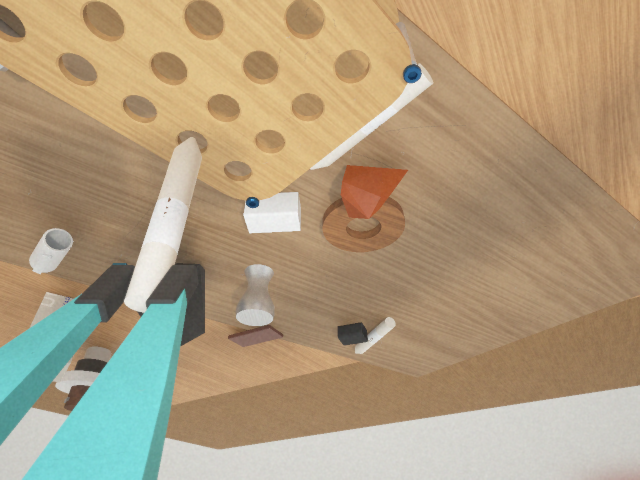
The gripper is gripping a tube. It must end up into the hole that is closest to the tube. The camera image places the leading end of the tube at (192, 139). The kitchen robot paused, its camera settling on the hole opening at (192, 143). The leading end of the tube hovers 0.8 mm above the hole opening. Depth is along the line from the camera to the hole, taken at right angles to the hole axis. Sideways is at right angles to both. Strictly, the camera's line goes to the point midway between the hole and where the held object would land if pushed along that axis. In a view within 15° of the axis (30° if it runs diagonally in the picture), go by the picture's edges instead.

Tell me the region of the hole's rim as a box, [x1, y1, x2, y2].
[177, 131, 207, 155]
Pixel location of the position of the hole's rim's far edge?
(189, 154)
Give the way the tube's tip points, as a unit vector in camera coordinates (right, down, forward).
[-0.01, -0.79, 0.61]
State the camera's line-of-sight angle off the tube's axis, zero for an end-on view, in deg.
41°
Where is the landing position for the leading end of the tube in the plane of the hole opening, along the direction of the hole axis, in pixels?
(192, 138)
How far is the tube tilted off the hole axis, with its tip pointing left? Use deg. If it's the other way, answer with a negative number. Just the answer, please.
0
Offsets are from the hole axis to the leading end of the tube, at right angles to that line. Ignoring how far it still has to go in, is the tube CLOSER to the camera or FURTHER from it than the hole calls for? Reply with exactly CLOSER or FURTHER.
CLOSER
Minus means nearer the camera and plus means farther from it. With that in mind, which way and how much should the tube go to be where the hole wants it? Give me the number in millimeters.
+3 mm
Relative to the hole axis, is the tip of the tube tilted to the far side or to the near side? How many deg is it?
0°
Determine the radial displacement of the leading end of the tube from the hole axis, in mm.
3 mm
